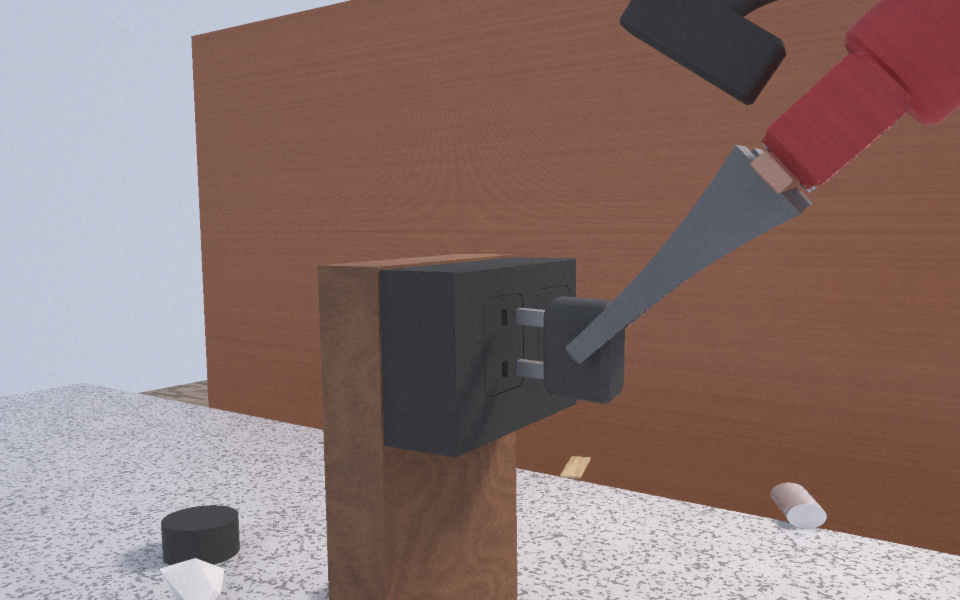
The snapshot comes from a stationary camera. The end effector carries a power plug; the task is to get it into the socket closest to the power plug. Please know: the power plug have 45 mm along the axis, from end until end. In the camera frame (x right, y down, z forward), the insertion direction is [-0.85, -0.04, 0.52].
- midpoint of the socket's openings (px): (504, 343)
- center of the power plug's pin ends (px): (517, 341)
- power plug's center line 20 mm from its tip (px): (560, 346)
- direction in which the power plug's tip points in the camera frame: [-0.86, -0.08, 0.50]
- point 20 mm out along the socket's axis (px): (546, 347)
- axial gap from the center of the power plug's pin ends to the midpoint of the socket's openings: 6.4 mm
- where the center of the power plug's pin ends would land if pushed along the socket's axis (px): (504, 340)
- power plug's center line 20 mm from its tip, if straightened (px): (560, 344)
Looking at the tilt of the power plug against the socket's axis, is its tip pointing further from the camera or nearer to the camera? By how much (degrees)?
1.5 degrees nearer
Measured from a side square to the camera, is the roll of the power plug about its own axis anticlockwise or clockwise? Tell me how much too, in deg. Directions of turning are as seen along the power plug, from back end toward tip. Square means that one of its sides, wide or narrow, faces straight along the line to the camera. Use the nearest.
14.3 degrees anticlockwise
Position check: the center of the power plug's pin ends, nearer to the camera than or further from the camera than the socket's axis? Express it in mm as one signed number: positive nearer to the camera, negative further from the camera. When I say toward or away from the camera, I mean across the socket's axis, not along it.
0.2
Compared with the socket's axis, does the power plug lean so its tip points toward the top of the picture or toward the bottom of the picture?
up
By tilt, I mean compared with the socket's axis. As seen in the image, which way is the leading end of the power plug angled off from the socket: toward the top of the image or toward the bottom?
top
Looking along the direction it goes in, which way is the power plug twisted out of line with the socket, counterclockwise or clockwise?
It's twisted 3.5° counterclockwise out of line.
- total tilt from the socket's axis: 2.5 degrees
